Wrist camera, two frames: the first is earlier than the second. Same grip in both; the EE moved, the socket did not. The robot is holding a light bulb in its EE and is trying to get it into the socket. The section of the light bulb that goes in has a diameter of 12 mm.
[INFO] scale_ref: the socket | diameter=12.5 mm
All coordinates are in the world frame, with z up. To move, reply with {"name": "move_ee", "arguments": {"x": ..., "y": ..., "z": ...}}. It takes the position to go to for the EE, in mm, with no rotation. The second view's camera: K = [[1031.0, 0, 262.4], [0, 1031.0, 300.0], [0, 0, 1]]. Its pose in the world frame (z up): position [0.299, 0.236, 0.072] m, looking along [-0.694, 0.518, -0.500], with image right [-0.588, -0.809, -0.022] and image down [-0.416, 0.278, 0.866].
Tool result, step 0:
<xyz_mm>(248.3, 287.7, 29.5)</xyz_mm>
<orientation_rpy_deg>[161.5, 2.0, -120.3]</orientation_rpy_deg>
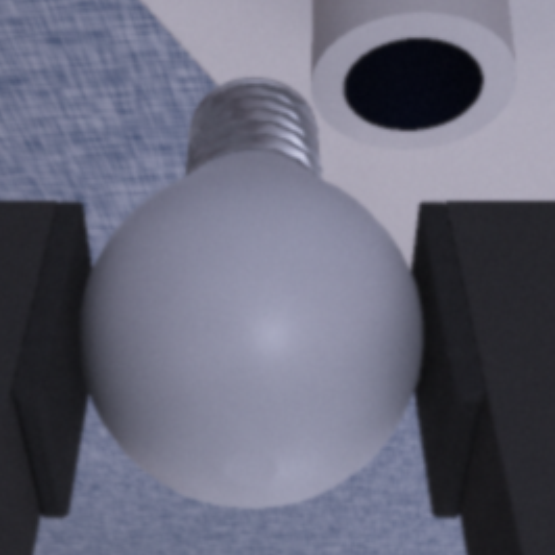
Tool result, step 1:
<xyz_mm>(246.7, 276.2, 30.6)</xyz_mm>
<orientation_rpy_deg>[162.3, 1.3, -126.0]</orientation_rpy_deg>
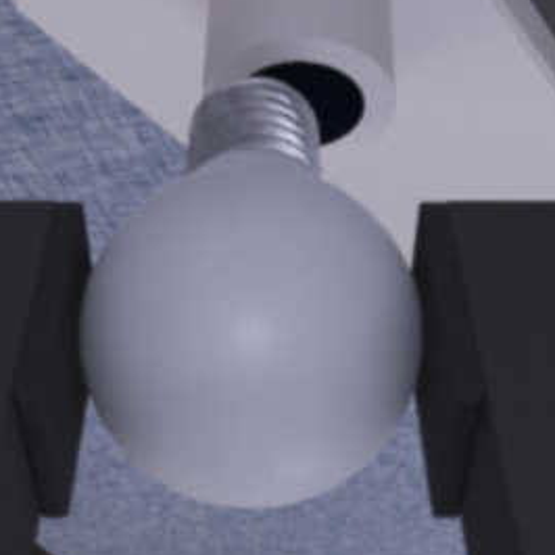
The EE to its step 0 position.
{"name": "move_ee", "arguments": {"x": 248.3, "y": 287.7, "z": 29.5}}

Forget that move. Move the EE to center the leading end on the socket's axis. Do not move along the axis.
{"name": "move_ee", "arguments": {"x": 243.3, "y": 273.6, "z": 30.6}}
